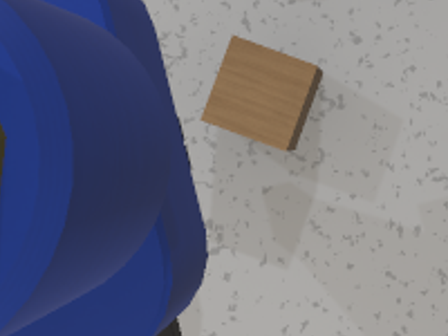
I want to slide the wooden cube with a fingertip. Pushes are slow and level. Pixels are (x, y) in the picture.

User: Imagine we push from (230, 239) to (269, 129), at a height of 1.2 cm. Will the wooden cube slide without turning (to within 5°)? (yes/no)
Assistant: no
